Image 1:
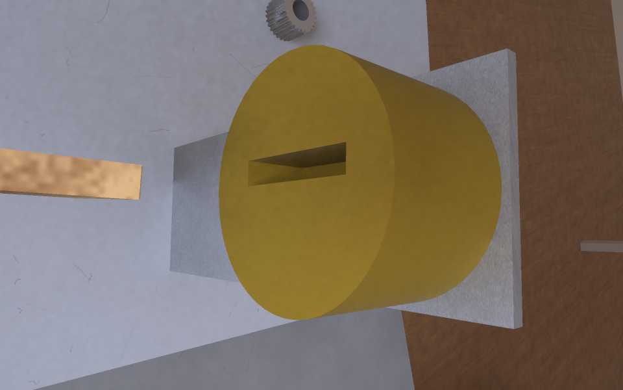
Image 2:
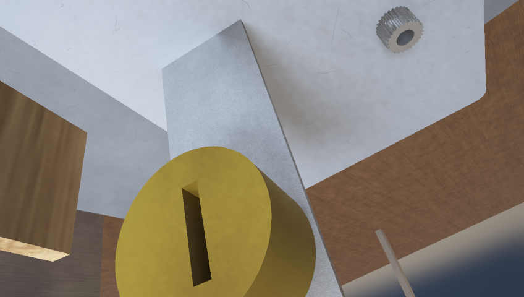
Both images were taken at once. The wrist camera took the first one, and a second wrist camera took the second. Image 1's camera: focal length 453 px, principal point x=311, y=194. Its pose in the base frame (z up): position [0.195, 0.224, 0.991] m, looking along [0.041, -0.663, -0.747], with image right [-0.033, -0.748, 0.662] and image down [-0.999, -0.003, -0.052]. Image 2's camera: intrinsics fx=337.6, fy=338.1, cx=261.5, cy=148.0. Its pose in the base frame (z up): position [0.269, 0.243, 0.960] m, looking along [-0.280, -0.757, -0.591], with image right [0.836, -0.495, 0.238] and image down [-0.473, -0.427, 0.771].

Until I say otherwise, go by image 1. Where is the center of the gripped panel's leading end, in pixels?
x=104, y=184

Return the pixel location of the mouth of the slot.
x=290, y=166

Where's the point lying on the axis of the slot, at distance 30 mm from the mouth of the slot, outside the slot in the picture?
x=167, y=150

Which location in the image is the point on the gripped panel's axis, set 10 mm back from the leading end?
x=39, y=178

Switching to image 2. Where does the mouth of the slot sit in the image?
x=195, y=228

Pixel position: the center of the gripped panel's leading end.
x=72, y=190

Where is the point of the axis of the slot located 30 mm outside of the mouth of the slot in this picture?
x=126, y=197

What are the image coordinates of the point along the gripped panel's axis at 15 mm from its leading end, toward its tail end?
x=11, y=164

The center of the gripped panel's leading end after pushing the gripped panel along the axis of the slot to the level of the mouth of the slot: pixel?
x=177, y=233

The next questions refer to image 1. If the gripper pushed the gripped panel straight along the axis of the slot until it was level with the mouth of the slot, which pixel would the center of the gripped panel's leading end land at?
x=286, y=197

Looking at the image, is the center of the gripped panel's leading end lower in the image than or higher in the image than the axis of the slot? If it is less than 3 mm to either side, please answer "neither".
Lower

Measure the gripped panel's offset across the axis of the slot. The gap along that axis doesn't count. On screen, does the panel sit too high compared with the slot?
No

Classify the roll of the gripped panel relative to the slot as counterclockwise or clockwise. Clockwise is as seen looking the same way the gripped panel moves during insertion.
Clockwise
